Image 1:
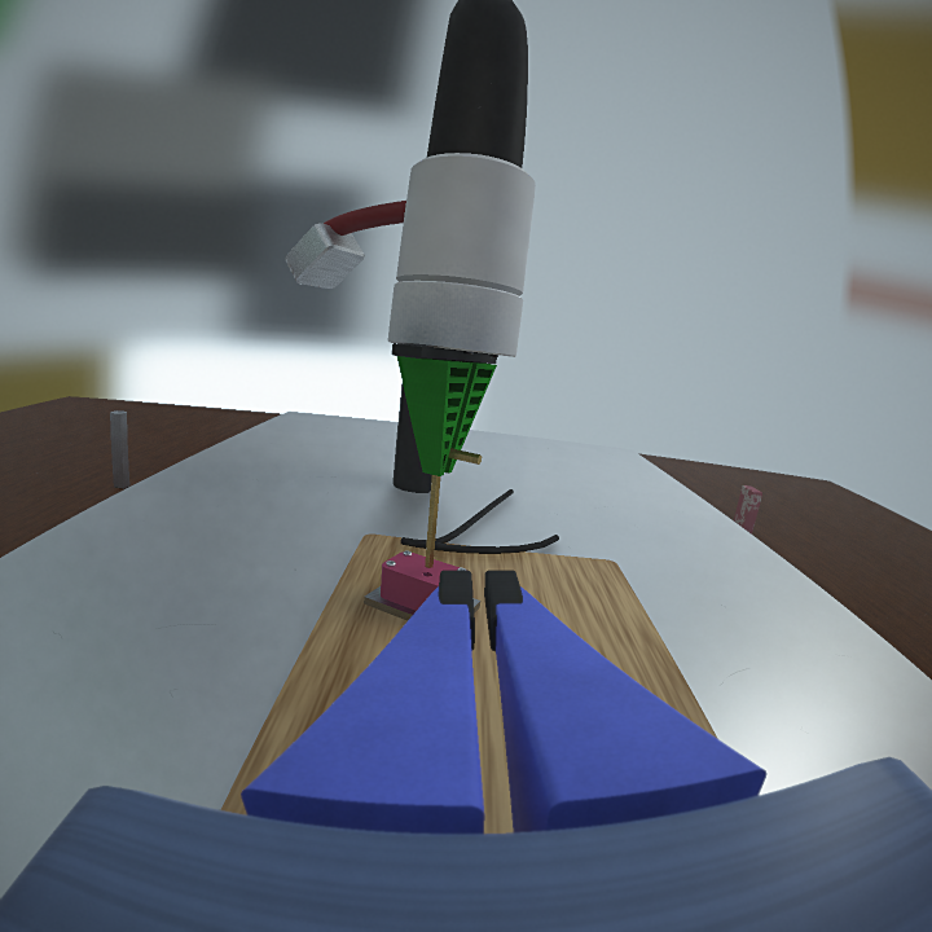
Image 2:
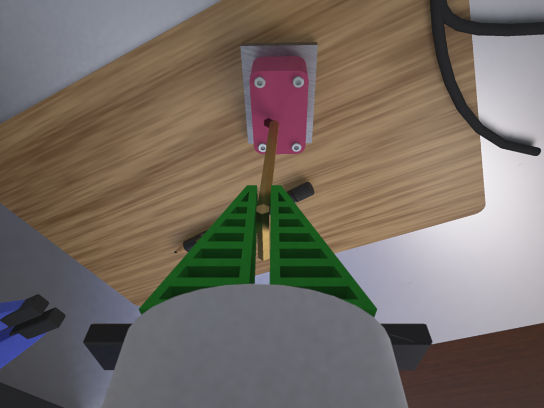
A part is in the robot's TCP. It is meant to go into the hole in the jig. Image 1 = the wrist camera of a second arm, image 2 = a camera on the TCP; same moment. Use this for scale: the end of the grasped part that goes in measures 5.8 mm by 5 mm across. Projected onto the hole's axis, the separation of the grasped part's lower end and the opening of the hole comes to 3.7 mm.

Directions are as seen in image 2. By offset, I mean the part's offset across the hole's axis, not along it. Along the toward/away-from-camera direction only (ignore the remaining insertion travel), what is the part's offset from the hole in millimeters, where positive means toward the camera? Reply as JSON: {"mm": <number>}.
{"mm": 1.4}
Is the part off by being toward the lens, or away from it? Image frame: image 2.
Toward the lens, 1.4 mm.
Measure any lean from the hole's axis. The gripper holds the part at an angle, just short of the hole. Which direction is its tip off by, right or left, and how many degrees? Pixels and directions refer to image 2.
Right, 2.7 degrees
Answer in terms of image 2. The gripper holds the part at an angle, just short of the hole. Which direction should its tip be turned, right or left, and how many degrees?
Left, 2.7 degrees
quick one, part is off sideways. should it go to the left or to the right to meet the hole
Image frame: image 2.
to the left
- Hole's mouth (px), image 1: (427, 574)
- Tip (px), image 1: (428, 566)
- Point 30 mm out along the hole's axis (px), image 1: (431, 528)
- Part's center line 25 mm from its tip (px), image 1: (431, 529)
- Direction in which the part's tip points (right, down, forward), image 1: [-0.09, 0.95, 0.30]
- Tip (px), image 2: (274, 124)
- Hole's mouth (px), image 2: (268, 123)
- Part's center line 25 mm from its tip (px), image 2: (271, 148)
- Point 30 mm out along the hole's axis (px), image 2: (266, 151)
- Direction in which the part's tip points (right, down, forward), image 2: [0.06, -0.66, 0.75]
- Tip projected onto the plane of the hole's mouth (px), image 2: (274, 121)
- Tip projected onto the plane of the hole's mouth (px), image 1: (428, 571)
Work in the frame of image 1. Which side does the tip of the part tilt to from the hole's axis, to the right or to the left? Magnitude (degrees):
1.1 degrees right
